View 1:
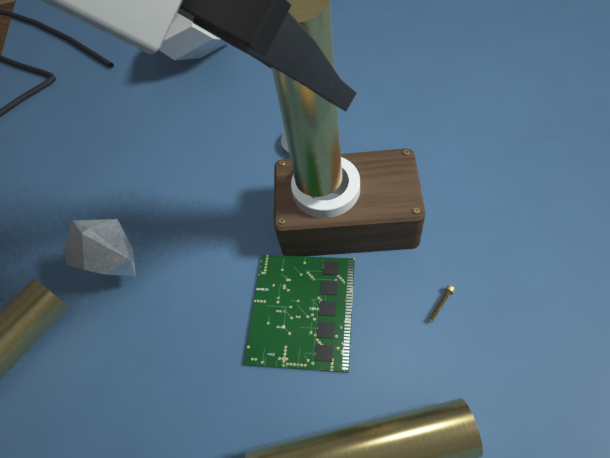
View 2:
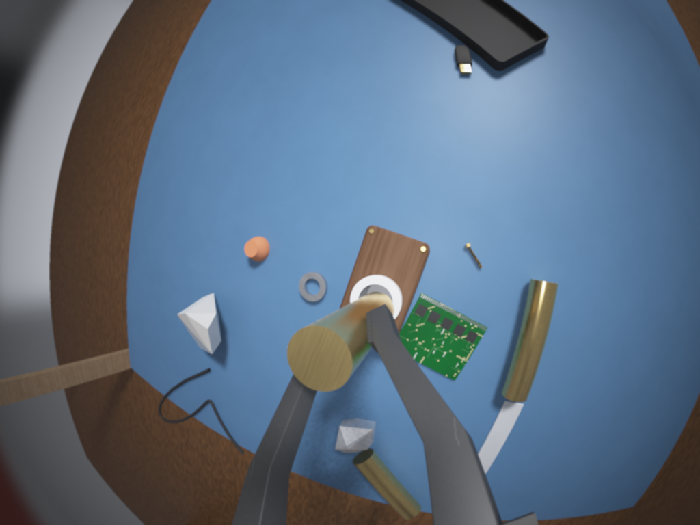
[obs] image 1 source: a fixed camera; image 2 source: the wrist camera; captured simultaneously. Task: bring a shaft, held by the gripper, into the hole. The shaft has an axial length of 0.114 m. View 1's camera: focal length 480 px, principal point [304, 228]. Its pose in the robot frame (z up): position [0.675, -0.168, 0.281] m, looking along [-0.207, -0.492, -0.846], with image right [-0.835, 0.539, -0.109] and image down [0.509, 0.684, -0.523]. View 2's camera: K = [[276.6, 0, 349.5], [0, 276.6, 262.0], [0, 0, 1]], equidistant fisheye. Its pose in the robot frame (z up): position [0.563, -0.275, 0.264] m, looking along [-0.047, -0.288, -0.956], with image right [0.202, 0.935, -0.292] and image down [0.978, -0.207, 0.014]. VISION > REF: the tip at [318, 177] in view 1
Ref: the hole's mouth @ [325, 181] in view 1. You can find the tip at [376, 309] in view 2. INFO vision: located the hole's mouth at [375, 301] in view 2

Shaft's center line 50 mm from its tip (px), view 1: [310, 116]
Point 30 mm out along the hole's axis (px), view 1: [321, 148]
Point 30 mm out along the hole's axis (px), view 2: [366, 308]
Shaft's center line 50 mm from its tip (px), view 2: [359, 324]
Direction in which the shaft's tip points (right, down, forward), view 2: [0.29, -0.01, 0.96]
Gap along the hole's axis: 10 mm
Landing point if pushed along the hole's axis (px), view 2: [378, 307]
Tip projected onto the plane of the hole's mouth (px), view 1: [320, 187]
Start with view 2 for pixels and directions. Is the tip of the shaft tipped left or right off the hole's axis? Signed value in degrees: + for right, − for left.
0
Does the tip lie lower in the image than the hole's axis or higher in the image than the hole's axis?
Lower
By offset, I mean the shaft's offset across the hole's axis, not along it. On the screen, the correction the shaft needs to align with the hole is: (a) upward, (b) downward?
(a) upward
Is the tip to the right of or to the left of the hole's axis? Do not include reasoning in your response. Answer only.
Right
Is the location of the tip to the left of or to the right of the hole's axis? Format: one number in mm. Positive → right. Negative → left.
3
